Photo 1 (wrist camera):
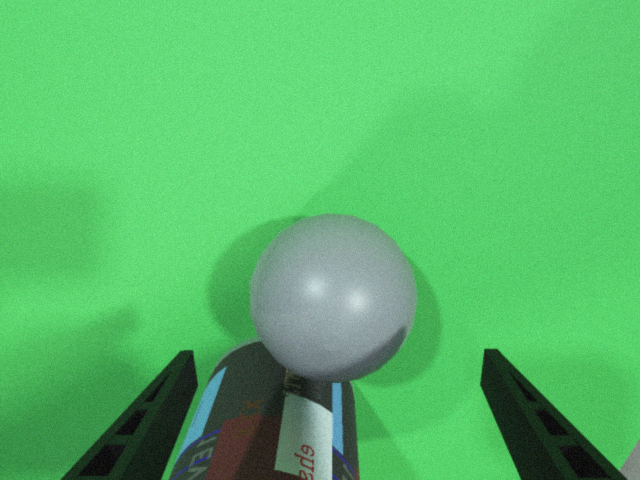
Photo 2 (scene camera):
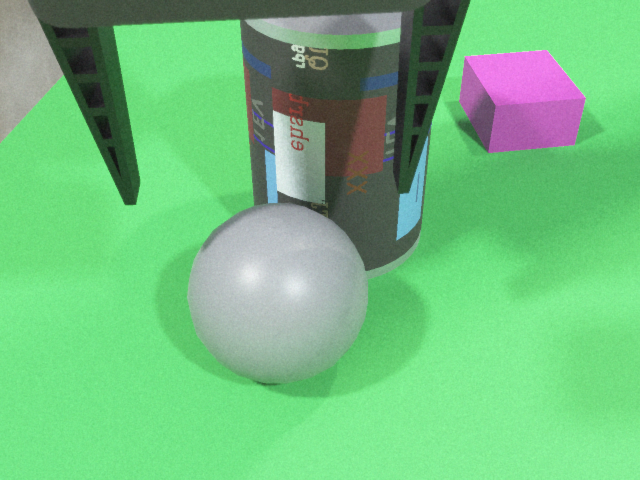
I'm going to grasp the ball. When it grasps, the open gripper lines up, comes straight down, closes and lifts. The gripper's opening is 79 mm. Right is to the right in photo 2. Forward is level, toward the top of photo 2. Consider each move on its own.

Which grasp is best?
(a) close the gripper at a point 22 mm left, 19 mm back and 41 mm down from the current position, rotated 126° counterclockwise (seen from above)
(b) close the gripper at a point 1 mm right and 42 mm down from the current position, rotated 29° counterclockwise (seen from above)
(b)

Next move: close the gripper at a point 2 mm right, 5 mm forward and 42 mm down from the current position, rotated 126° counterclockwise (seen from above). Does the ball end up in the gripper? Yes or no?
Yes

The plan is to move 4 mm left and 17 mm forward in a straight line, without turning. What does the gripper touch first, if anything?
Nothing
